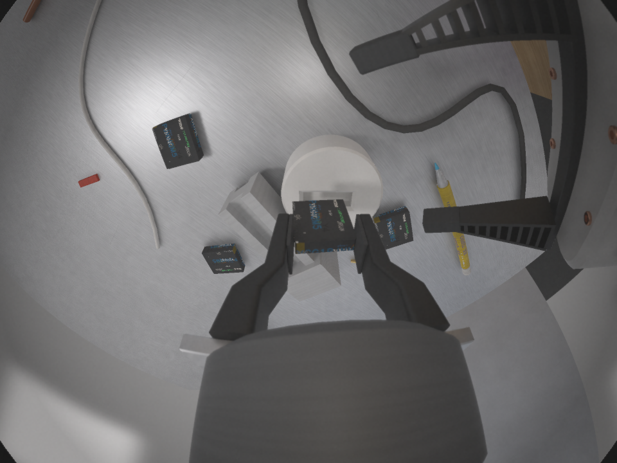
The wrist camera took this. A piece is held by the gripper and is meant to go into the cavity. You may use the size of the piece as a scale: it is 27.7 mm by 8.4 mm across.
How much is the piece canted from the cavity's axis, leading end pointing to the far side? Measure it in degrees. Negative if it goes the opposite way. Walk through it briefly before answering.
If it were straight, the piece would be seen about 33° from end-on
It's seen about 35° from end-on
Its back end leans 35 - 33 = 2° to the far side, so its leading end points to the near side
=> -2
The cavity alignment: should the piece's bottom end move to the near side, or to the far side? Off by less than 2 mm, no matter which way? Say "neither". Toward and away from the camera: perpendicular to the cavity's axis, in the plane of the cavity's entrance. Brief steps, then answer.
Leading end at (317, 205), cavity at (327, 201)
Gap along the axis ≈ 8.0 mm
Pushed straight in, it lands at (317, 198)
Its miss has a component of 3.7 px to the near side
Scale that way ≈ 1.46 px/mm
Offset = 3.7 / 1.46 = 2.5 mm
=> far side
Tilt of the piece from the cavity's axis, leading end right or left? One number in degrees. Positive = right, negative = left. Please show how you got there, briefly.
Leading end at (317, 205)
30 mm back along its center line: (325, 243)
If it were straight, that would be at (319, 242)
The difference has a component of 5.5 px right
At about 2.21 px/mm, that's 5.5 / 2.21 = 2.5 mm
Its back end leans asin(2.5 / 30) = 5° that way, so its leading end points left
=> -5
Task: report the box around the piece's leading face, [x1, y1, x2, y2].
[293, 199, 341, 212]
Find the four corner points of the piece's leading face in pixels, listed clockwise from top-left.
(293, 201), (341, 199), (340, 209), (294, 212)
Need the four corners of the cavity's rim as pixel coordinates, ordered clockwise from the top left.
(302, 193), (353, 194), (351, 208), (302, 208)
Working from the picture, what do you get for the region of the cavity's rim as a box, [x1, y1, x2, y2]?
[302, 193, 353, 208]
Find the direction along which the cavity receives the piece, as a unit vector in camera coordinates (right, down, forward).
[0.00, -0.63, 0.77]
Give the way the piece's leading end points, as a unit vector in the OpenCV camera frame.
[-0.09, -0.65, 0.75]
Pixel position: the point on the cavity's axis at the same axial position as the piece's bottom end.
(328, 208)
